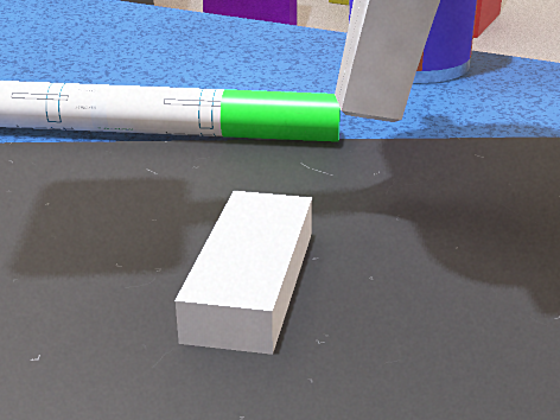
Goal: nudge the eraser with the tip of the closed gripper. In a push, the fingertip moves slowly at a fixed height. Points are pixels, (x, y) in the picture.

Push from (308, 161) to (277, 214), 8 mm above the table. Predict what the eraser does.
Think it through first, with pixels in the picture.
In the picture, it goes mostly down.
The center of mass is at (251, 264). Projected to the push's height, it's at (251, 257).
The push's line passes through the center of mass.
Pushing down, through the center of mass, slides it with almost no turn.
Answer: It slides along with almost no turn.
